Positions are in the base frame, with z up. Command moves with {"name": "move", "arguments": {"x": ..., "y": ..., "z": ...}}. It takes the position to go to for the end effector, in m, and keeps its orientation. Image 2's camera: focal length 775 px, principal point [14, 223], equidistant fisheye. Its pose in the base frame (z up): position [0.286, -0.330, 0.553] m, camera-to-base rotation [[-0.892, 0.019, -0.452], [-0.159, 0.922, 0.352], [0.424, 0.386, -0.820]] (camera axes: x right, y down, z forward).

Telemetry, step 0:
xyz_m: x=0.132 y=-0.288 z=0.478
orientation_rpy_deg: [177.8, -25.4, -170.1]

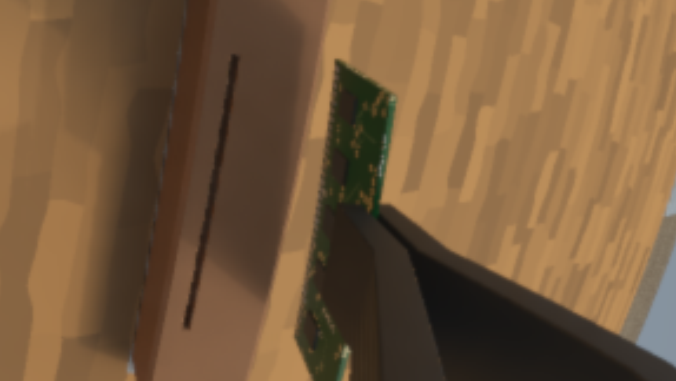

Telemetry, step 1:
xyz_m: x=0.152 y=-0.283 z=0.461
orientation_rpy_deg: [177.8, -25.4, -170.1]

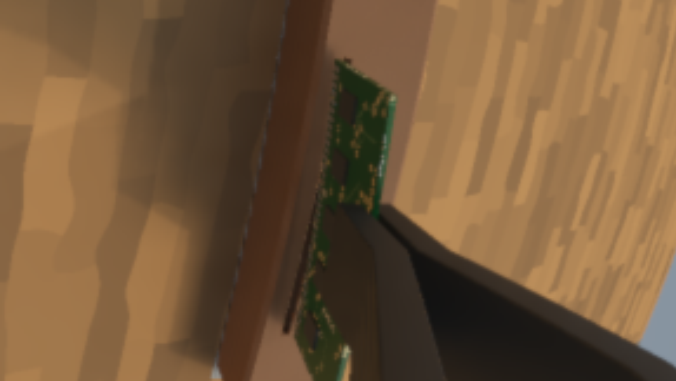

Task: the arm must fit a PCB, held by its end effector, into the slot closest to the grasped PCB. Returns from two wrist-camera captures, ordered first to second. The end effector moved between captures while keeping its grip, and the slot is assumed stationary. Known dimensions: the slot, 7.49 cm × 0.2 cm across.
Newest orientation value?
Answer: [177.8, -25.4, -170.1]

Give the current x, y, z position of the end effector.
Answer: x=0.152 y=-0.283 z=0.461

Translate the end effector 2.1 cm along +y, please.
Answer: {"name": "move", "arguments": {"x": 0.152, "y": -0.262, "z": 0.461}}

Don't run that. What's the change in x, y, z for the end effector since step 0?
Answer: x=0.020 y=0.005 z=-0.017
